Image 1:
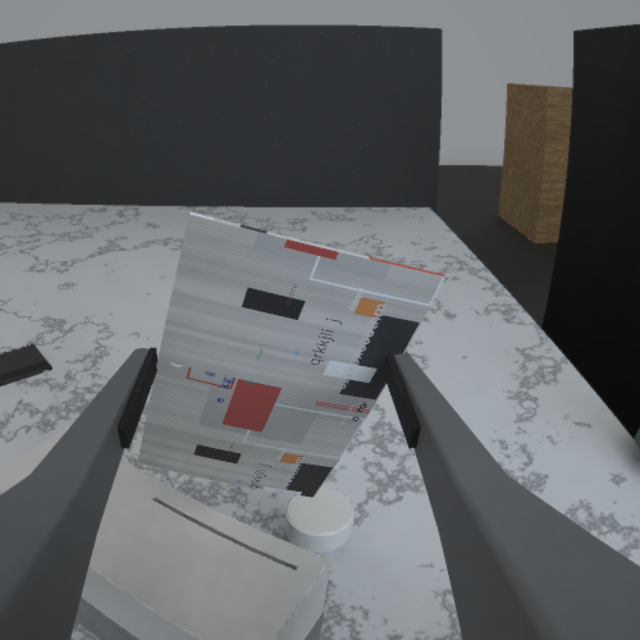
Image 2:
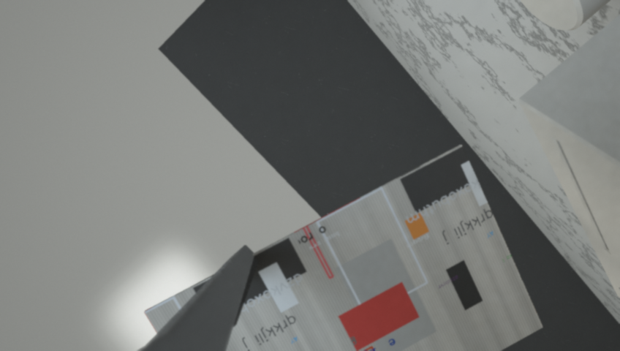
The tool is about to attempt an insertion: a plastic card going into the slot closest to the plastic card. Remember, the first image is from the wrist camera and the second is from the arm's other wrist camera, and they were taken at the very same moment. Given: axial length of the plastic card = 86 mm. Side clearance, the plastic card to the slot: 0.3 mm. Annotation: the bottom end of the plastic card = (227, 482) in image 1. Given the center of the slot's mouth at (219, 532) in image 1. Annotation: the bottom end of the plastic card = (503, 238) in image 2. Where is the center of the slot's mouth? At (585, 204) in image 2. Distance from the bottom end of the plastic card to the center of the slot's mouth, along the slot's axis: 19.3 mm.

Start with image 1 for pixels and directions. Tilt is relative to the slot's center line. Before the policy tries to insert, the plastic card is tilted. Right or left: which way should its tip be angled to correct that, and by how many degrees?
Right, 14 degrees
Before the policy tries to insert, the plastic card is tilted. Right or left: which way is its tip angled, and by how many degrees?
Left, 14 degrees
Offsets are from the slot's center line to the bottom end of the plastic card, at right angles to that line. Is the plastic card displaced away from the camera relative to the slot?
Yes
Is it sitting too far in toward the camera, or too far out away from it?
Too far out away from it
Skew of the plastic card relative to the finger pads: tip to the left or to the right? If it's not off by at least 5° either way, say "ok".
Left
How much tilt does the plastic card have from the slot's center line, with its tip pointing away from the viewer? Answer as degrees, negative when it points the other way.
13
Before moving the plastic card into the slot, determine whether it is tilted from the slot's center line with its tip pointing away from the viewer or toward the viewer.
Away
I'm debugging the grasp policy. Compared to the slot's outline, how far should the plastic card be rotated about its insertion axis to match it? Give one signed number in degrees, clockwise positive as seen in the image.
30°
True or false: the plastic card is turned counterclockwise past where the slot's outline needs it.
True
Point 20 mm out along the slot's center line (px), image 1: (215, 492)
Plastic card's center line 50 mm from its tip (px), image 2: (329, 332)
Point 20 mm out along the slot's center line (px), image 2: (516, 256)
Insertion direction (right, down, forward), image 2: [0.74, -0.65, -0.17]
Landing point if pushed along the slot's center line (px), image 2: (566, 189)
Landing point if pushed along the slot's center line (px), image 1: (229, 521)
